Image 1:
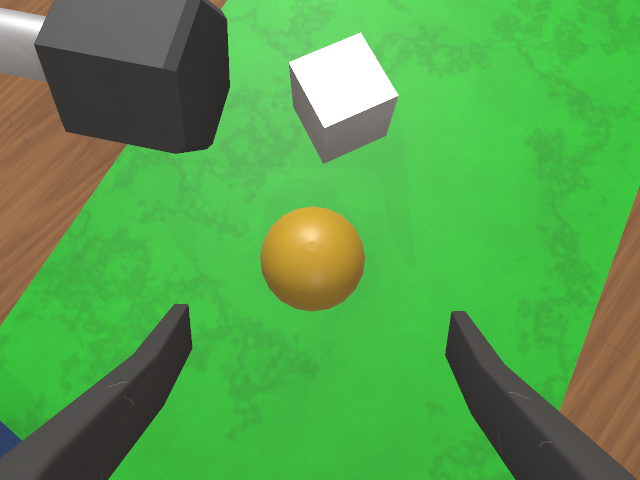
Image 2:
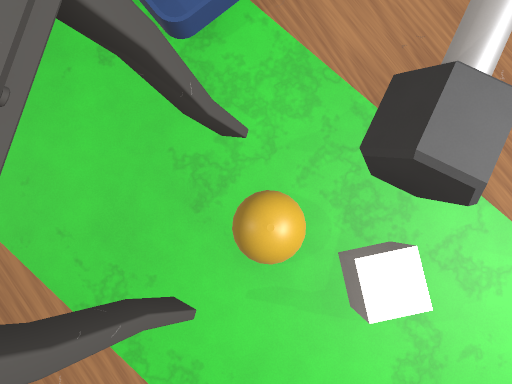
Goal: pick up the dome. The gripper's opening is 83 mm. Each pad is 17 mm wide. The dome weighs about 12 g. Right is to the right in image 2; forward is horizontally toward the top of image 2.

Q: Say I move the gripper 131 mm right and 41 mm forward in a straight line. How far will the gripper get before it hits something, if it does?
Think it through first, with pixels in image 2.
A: Path of the gripper's tip: [209, 217] to [475, 135]
Height above the table: 31 mm to 31 mm
After 79 mm, a finger hits the dumbbell at [401, 89].
Answer: About 79 mm
